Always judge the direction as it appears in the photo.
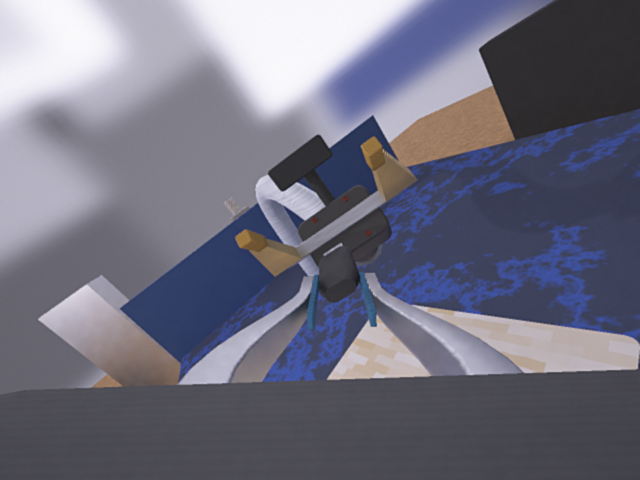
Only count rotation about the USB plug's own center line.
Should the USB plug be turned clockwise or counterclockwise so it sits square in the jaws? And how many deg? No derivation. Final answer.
30° clockwise
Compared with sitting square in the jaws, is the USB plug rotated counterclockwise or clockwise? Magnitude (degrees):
30° counterclockwise
